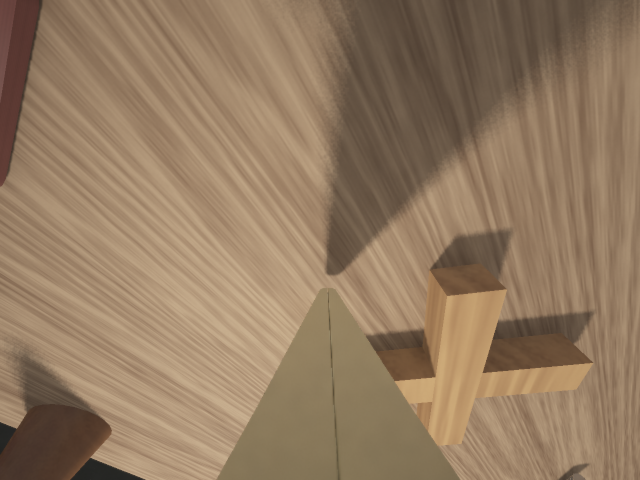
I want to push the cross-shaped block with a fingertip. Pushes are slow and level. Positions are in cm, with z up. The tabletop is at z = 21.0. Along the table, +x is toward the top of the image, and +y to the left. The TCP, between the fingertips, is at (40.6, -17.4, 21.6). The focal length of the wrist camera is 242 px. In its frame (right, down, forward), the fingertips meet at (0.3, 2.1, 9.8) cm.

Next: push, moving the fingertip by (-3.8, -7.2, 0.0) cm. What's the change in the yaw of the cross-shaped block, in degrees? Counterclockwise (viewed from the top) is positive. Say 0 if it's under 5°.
-25

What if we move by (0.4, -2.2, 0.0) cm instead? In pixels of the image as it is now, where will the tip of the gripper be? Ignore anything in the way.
(383, 282)
